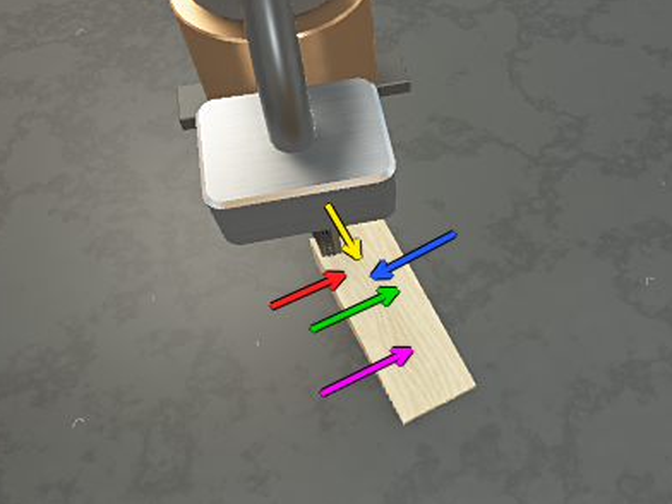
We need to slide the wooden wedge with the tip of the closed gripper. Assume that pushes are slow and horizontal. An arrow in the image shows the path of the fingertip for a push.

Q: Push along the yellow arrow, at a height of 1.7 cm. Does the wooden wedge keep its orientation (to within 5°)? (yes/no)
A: yes
